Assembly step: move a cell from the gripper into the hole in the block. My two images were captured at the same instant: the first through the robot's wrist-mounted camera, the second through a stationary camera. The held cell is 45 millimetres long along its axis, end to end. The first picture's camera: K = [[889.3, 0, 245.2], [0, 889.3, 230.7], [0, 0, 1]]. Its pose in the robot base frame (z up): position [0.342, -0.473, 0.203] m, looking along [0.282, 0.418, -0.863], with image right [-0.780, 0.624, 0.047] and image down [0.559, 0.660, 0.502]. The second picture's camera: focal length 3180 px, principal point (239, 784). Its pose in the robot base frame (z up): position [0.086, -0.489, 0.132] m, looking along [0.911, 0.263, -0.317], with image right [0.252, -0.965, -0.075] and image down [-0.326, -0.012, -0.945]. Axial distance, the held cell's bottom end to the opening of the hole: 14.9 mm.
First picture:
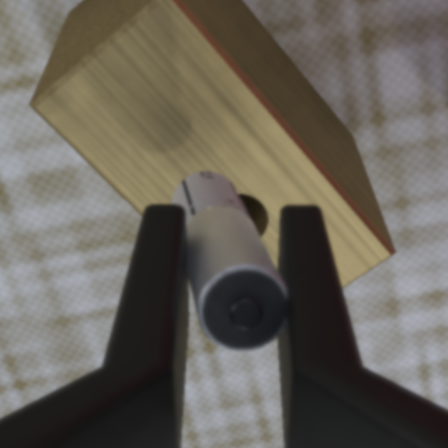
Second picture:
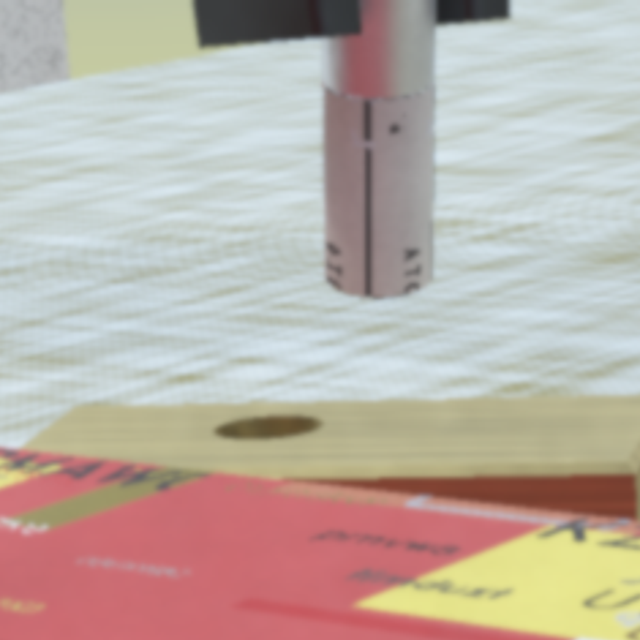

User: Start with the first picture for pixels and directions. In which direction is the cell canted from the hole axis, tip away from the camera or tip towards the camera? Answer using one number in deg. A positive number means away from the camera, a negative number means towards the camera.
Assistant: 12.2
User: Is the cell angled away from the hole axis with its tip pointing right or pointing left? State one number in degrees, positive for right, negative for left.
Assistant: -6.0
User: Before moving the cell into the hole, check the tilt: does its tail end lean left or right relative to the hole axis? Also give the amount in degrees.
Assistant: 6.0° right
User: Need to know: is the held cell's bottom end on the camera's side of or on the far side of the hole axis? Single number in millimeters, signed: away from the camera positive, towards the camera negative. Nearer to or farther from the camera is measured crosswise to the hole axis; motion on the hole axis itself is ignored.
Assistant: -12
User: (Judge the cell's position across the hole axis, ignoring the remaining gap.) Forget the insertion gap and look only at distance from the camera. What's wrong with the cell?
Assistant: Too close to the camera.
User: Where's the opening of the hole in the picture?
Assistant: (237, 220)
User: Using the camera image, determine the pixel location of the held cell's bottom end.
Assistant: (205, 202)
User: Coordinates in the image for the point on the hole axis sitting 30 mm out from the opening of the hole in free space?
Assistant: (245, 319)
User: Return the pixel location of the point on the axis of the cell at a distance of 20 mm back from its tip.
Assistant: (219, 242)
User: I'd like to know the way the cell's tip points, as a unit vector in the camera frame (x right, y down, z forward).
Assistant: [-0.14, -0.30, 0.94]
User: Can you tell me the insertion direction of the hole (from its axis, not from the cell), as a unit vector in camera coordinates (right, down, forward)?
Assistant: [-0.05, -0.50, 0.86]
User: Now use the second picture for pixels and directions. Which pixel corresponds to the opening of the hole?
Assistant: (268, 427)
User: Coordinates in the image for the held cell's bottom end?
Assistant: (378, 279)
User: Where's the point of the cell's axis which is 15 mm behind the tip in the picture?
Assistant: (378, 129)
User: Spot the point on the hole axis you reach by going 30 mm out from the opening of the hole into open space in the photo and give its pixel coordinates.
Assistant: (245, 122)
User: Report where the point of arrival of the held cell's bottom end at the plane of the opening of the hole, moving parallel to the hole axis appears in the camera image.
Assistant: (388, 431)
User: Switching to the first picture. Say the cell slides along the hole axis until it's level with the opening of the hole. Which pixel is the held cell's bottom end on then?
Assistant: (204, 161)
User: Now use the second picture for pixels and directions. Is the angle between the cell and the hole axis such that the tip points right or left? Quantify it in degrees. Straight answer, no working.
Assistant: 3.0° left
